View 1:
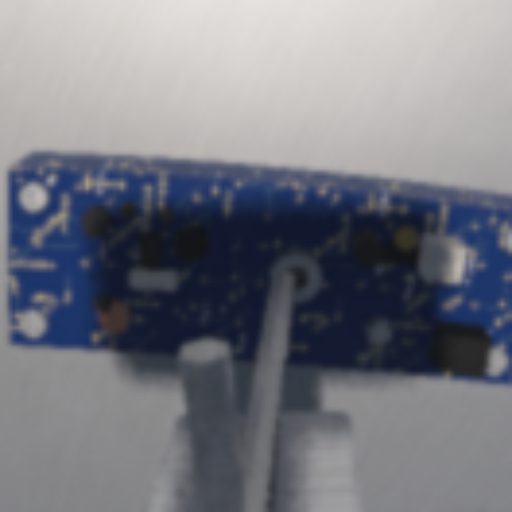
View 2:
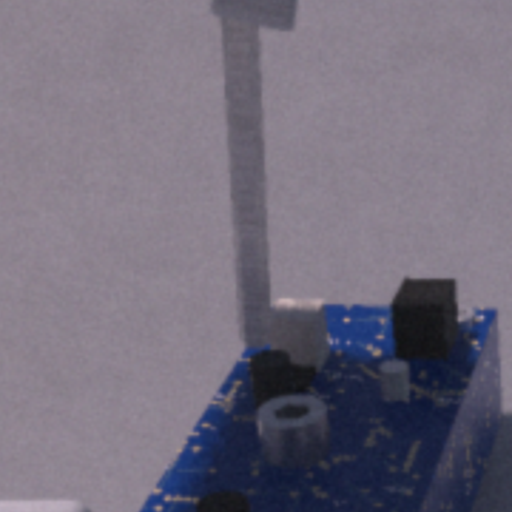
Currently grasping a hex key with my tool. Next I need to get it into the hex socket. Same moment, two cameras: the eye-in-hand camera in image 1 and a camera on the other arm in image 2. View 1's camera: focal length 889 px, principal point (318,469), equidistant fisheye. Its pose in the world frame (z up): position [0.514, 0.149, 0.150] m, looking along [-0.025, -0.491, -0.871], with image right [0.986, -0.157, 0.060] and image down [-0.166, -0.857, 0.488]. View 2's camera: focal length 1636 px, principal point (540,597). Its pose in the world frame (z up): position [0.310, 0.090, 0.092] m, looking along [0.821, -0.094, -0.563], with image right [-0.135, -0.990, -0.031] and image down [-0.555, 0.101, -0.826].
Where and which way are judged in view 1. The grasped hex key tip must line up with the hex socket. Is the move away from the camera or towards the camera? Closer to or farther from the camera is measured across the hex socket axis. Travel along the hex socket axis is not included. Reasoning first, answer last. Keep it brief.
View 1: tip at (283,281), hex socket at (296,278)
View 2: tip at (255,341), hex socket at (291,411)
Let g be the gap along the axis, d the offset away from view 1's camera, and s the offset to the right in view 1
s ≈ -2.3 mm
In view 1 it looks 0.3 mm out along the axis: 0.29 g + 0.96 d + 0.02 s = 0.3
In view 2 it looks 9.5 mm out along the axis: 0.89 g - 0.05 d + 0.45 s = 9.5
Solving: g = 11.7 mm, d = -3.2 mm
Final answer: away
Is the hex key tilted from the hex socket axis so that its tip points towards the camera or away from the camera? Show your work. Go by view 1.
If it were straight, the hex key would be seen about 17° from end-on
It's seen about 23° from end-on
Its rear end leans 23 - 17 = 6° away from the camera, so its tip points towards the camera
Final answer: towards
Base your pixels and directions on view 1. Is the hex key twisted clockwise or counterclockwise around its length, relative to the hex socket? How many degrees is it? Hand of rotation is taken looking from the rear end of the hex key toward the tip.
Hard to tell from this view: probably between 12 degrees clockwise and 28 degrees counterclockwise. I'd look again from closer, or from another side.
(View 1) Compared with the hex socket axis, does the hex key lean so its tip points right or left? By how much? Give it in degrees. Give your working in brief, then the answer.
Tip at (283,281)
50 mm back along its center line: (260,437)
If it were straight, that would be at (294,402)
The difference has a component of 37.5 px left
At about 8.04 px/mm, that's 37.5 / 8.04 = 4.7 mm
Its rear end leans asin(4.7 / 50) = 5° that way, so its tip points right
Final answer: right, 5 degrees
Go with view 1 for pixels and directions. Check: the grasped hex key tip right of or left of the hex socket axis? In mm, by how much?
left, 2.3 mm
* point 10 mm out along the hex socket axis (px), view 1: (298,295)
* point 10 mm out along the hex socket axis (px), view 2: (283,344)
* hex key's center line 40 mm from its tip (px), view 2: (240,40)
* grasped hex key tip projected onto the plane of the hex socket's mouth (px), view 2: (266,420)
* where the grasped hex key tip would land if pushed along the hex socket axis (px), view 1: (282,263)
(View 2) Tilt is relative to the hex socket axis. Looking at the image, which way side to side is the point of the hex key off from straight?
Left
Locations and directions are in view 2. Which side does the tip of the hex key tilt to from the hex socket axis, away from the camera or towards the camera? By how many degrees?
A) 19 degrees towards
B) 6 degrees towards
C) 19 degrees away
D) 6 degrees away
D
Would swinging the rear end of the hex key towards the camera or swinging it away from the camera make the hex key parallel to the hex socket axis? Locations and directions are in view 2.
away
